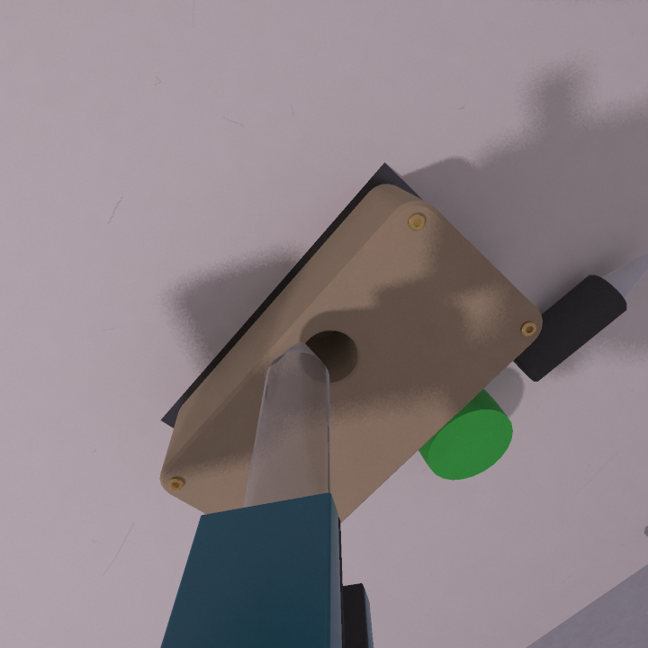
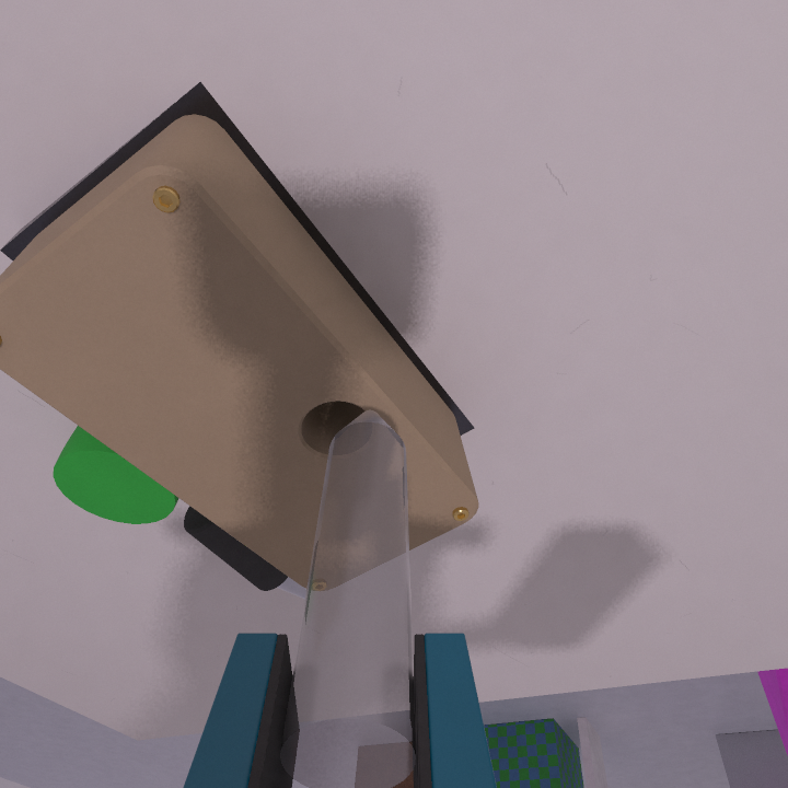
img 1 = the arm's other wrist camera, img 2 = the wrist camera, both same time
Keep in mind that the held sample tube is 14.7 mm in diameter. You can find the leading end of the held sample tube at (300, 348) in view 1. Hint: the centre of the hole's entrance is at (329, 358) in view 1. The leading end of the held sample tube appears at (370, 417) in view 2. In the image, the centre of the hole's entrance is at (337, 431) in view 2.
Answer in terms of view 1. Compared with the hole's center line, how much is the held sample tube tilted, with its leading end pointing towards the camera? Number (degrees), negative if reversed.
6
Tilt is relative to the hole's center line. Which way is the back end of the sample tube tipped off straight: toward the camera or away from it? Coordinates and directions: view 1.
The back end is tipped away from the camera.
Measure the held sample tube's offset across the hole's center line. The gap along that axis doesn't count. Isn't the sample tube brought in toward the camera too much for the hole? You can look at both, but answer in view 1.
Yes
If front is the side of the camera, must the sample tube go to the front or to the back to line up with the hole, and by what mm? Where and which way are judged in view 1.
To the back, 7 mm.
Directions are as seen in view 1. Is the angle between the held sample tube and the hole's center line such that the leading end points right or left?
Right
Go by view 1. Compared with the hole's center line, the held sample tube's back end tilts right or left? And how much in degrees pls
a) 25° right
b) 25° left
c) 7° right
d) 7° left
d
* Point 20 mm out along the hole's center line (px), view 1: (339, 396)
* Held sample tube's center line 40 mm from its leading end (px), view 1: (291, 464)
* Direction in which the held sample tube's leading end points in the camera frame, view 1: [0.00, -0.50, 0.87]
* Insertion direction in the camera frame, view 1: [-0.11, -0.38, 0.92]
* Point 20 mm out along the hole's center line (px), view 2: (339, 499)
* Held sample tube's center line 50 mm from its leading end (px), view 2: (357, 612)
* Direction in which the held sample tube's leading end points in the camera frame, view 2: [0.00, -0.50, 0.87]
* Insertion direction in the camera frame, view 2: [-0.10, -0.61, 0.79]
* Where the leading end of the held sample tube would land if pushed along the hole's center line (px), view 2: (368, 406)
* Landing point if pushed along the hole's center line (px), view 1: (299, 341)
